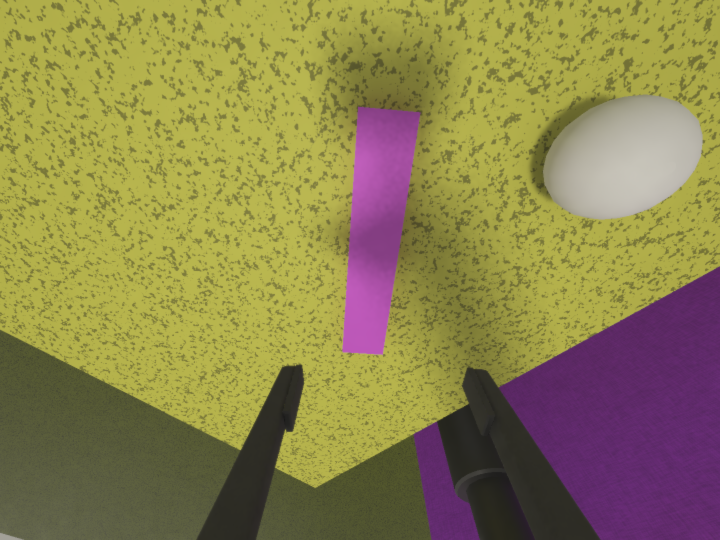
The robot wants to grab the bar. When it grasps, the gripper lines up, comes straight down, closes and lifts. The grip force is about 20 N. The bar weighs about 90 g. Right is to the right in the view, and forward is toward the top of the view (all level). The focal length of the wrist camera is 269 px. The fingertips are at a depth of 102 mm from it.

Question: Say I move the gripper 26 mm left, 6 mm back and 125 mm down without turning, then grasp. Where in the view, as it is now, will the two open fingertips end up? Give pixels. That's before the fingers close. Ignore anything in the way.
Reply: (302, 254) and (378, 255)

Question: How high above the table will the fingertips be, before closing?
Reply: 6 mm

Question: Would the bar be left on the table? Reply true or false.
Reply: true

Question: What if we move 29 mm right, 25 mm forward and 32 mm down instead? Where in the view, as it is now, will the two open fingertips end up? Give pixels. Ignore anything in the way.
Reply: (377, 275) and (514, 278)

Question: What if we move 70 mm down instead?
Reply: (325, 282) and (425, 284)

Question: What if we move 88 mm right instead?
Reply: (536, 374) and (697, 377)

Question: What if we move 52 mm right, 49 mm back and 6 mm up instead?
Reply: (429, 464) and (567, 467)

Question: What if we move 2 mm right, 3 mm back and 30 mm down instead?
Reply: (319, 327) and (444, 330)

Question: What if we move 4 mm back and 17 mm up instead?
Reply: (294, 423) and (478, 427)

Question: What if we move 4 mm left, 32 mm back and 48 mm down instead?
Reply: (317, 348) and (420, 350)

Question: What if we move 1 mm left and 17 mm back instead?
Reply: (304, 403) and (453, 406)
